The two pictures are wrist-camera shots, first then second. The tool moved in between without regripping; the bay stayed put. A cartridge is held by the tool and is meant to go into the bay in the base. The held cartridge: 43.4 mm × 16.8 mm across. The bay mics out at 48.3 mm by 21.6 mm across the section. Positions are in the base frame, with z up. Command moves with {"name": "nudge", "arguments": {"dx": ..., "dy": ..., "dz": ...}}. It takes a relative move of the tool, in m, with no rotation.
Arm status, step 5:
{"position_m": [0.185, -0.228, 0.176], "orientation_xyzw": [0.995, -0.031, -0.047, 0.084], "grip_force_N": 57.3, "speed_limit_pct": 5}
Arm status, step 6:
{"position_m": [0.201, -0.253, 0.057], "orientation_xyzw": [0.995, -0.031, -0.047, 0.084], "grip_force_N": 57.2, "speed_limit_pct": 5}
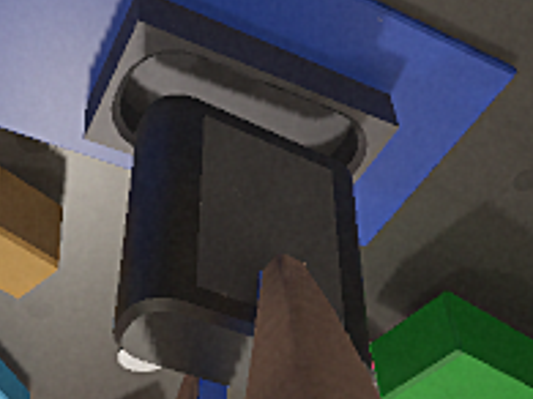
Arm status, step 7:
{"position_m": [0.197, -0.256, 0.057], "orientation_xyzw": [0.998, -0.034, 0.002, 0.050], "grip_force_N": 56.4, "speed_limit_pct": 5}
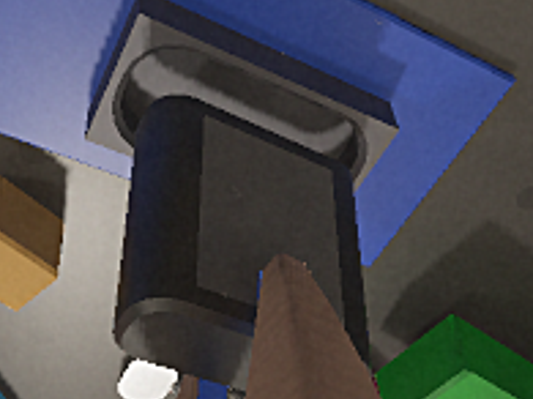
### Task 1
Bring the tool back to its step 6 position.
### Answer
{"name": "nudge", "arguments": {"dx": 0.004, "dy": 0.003, "dz": 0.000}}
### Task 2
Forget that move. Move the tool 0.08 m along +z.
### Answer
{"name": "nudge", "arguments": {"dx": 0.000, "dy": 0.000, "dz": 0.080}}
